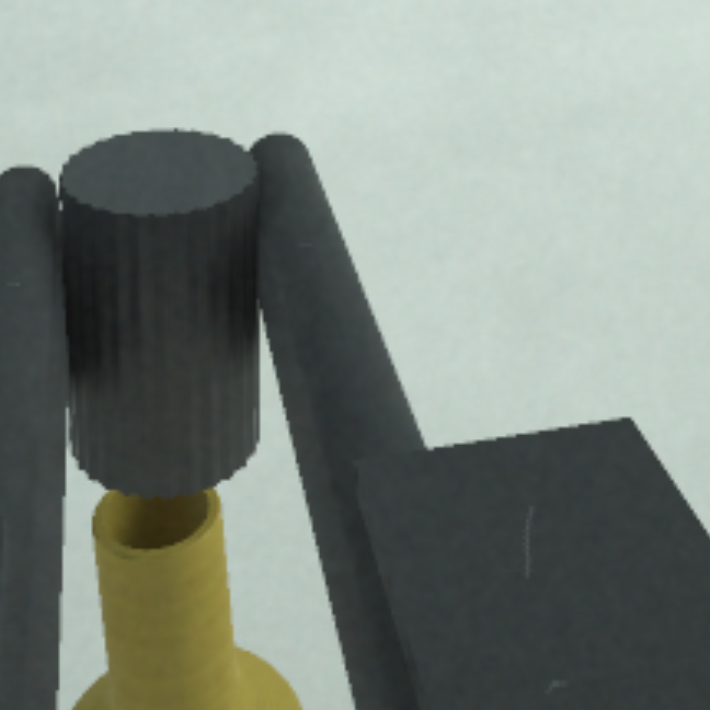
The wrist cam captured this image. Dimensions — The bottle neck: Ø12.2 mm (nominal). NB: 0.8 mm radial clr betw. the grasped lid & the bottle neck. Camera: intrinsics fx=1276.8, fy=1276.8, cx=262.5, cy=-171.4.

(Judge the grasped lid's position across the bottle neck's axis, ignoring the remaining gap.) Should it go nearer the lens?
No

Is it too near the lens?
Yes

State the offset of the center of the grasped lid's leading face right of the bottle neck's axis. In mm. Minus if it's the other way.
+1.6

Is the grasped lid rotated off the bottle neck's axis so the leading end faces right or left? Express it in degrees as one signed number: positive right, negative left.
-4

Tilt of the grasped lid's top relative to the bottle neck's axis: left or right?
right
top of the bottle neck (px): (156, 510)
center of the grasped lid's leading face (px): (165, 433)
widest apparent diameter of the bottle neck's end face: 131 px
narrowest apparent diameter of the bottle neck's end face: 88 px
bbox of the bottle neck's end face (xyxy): [91, 467, 221, 558]
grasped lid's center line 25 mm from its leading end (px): (159, 177)
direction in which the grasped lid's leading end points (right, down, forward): [0.01, 0.98, 0.18]
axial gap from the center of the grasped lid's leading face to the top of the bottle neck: 9.3 mm
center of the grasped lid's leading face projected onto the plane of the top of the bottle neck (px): (174, 523)
